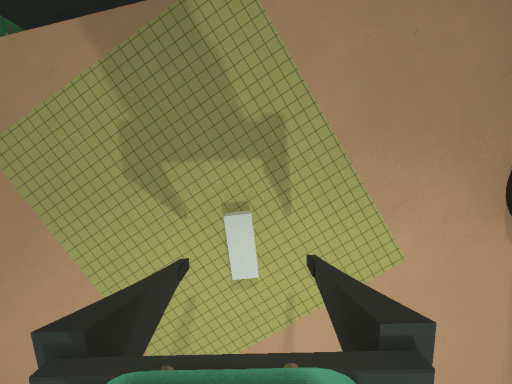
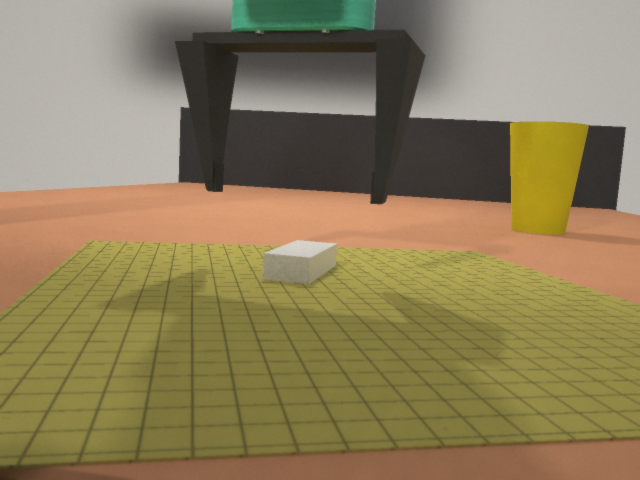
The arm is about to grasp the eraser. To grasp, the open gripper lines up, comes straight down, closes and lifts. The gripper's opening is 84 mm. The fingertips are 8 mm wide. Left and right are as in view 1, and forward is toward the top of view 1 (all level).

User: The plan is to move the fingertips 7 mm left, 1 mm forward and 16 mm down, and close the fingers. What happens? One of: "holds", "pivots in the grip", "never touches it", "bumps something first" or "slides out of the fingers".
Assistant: never touches it

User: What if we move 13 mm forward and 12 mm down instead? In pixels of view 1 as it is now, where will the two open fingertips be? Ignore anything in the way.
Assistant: (194, 239) and (302, 236)

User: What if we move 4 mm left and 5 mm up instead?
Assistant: (181, 266) and (302, 262)
